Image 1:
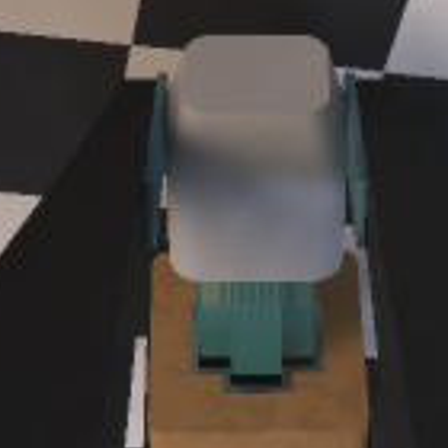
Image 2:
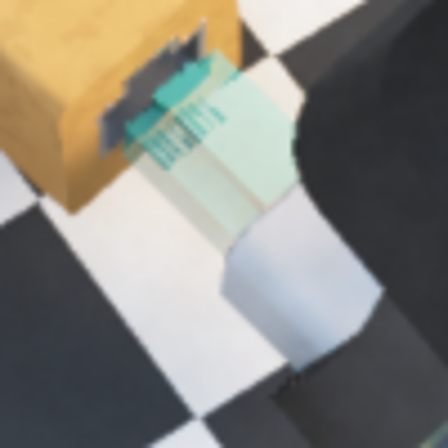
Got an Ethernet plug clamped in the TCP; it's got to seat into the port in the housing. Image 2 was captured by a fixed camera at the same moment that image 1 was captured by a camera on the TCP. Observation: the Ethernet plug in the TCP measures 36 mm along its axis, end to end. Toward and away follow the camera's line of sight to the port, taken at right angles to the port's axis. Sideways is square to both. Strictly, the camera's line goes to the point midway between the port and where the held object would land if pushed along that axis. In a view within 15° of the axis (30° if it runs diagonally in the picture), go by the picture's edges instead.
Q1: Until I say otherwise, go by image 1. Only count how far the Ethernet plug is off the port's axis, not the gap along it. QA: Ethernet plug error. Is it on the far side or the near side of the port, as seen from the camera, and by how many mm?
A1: Near side, 1 mm
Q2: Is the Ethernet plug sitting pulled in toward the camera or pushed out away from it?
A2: Pulled in toward the camera, 1 mm.
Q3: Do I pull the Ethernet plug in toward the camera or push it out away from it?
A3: Push it out away from the camera, 1 mm.
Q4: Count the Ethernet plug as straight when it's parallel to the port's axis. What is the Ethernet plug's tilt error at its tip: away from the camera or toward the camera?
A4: The tip is off by 6° toward the camera.
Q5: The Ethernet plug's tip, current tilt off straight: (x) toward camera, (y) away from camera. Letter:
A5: x
